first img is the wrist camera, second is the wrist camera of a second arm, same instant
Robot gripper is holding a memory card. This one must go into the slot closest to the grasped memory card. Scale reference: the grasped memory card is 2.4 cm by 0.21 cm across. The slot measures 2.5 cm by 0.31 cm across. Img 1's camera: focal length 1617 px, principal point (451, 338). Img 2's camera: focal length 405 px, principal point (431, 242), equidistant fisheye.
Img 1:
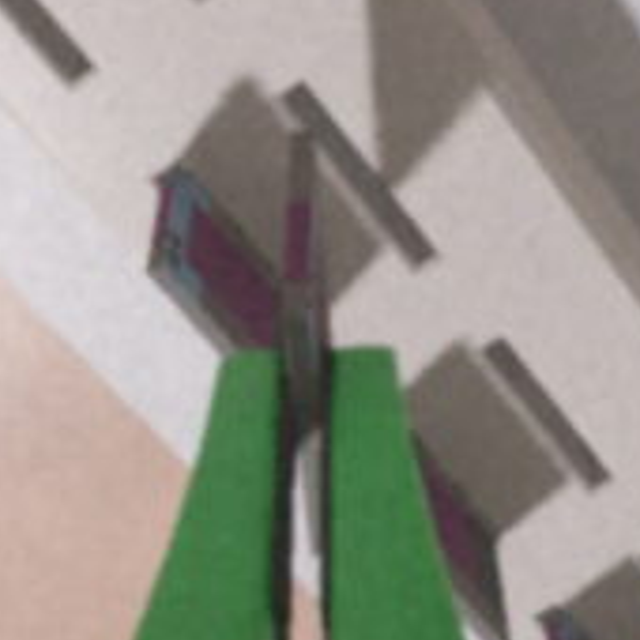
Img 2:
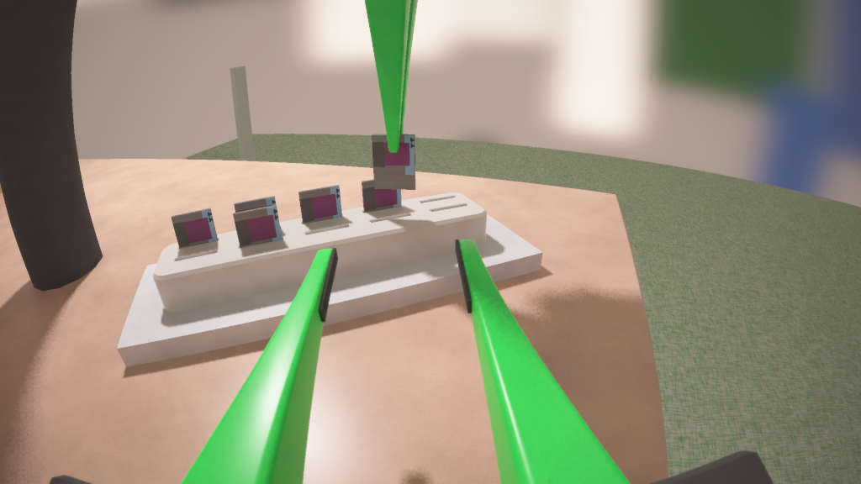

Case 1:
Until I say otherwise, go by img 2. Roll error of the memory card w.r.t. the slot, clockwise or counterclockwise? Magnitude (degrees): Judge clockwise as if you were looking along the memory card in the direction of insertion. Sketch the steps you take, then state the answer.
Across its leading end, its midline runs from (374, 188) to (415, 189)
Matched to the slot, that would run from (375, 191) to (414, 186)
So it's rolled about 31° clockwise
So: 31° clockwise
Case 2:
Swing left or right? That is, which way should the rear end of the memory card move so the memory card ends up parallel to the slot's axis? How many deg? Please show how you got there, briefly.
Leading end at (394, 188)
20 mm back along its center line: (393, 155)
If it were straight, that would be at (393, 155)
The difference has a component of 0.1 px right
At about 1.78 px/mm, that's 0.1 / 1.78 = 0.1 mm
Its rear end leans asin(0.1 / 20) = 0° that way
So: 0°
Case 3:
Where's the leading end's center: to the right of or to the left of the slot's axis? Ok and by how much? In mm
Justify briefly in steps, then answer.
Leading end at (394, 188), slot at (391, 217)
Gap along the axis ≈ 16.0 mm
Pushed straight in, it lands at (396, 214)
Its miss has a component of 4.9 px right
Scale that way ≈ 1.7 px/mm
Offset = 4.9 / 1.7 = 2.9 mm
So: 2.9 mm right
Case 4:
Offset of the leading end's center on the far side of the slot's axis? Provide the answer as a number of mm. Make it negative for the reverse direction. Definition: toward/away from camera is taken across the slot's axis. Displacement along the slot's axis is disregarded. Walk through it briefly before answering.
Img 2: leading end at (394, 188), slot at (391, 217)
Img 1: leading end at (313, 242), slot at (362, 179)
Let g be the gap along the axis, d the offset away from img 2's camera, and s the offset to the right in img 2
s ≈ 2.9 mm
In img 2 it looks 16.5 mm out along the axis: 0.92 g + 0.39 d = 16.5
In img 1 it looks -5.0 mm across the axis (right is positive): -0.97 d - 0.24 s = -5.0
Solving: g = 16.1 mm, d = 4.4 mm
So: 4.4
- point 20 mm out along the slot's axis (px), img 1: (367, 276)
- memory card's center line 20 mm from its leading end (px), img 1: (311, 357)
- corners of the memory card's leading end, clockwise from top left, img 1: (290, 129), (313, 128), (333, 347), (312, 348)
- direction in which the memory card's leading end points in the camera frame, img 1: [-0.06, -0.54, 0.84]
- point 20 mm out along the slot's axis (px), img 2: (389, 185)
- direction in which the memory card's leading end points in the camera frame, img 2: [0.00, 0.90, 0.44]
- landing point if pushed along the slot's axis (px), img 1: (313, 167)
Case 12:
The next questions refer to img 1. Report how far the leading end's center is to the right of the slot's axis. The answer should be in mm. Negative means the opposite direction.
-5.1
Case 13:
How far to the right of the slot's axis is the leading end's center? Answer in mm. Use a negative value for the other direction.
-5.1
